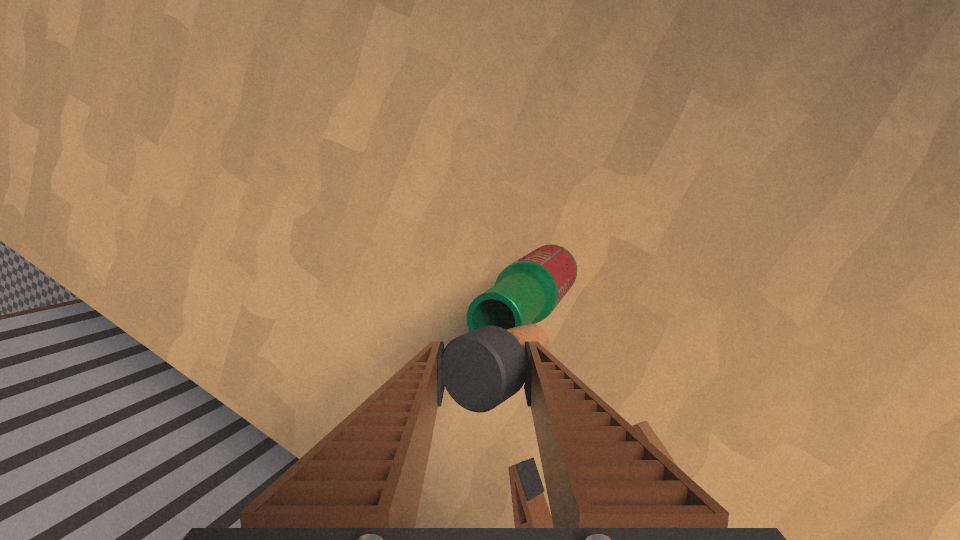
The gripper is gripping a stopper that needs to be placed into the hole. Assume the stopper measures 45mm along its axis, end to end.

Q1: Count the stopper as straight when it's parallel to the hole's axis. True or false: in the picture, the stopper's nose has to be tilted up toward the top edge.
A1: True
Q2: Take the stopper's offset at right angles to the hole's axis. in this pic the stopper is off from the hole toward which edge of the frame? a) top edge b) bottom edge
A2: b
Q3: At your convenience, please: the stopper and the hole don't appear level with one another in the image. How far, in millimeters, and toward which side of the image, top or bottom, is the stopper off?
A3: Toward the bottom, 4 mm
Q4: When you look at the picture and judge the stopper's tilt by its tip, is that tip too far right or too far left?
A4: The tip is too far right.
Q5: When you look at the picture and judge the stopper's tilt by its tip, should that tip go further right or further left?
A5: The tip should go further left.
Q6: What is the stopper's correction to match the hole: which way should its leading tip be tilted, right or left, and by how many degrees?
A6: Left, 14 degrees
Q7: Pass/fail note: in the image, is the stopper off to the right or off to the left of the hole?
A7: Off to the right
